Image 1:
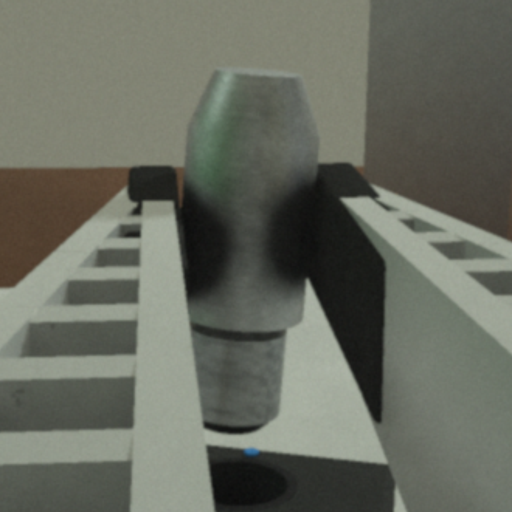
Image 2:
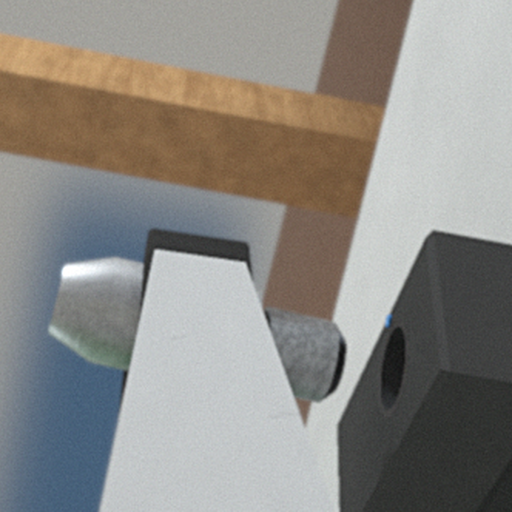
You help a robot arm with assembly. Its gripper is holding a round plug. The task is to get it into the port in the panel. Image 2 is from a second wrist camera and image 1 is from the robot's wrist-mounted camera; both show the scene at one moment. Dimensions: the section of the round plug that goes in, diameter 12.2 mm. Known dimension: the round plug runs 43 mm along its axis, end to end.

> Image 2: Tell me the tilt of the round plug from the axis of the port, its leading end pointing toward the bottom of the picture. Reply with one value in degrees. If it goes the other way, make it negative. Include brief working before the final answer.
Leading end at (337, 365)
30 mm back along its center line: (143, 318)
If it were straight, that would be at (140, 329)
The difference has a component of 11.2 px toward the top of the picture
At about 6.84 px/mm, that's 11.2 / 6.84 = 1.6 mm
Its rear end leans asin(1.6 / 30) = 3° that way, so its leading end points toward the bottom of the picture
Answer: 3
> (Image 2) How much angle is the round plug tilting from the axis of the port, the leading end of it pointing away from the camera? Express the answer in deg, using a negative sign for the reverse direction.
2
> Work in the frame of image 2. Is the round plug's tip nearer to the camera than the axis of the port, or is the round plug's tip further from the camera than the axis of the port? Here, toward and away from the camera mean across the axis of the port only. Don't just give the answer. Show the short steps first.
Image 2: leading end at (337, 365), port at (393, 367)
Image 1: leading end at (228, 420), port at (237, 483)
Let g be the gap along the axis, d the offset away from image 2's camera, and s the offset downward in image 2
s ≈ 1.0 mm
In image 2 it looks 8.1 mm out along the axis: 0.96 g + 0.27 d = 8.1
In image 1 it looks -1.2 mm across the axis (right is positive): -0.64 d - 0.77 s = -1.2
Solving: g = 8.2 mm, d = 0.7 mm
Answer: further
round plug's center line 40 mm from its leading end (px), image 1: (256, 98)
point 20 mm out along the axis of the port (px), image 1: (240, 329)
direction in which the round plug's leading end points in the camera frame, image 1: [-0.08, 0.98, 0.16]
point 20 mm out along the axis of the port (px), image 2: (262, 344)
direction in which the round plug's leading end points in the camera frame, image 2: [0.97, 0.24, 0.08]
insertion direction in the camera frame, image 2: [0.98, 0.18, 0.05]
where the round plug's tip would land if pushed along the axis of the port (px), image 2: (390, 374)
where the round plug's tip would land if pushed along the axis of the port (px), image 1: (227, 483)
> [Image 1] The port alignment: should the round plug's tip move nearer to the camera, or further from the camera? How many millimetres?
further, 0.1 mm
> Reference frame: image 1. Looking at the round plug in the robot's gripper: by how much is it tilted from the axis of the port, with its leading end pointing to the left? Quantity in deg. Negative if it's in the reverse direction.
4
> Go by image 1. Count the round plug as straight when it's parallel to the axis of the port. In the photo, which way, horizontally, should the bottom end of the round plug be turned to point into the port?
Right
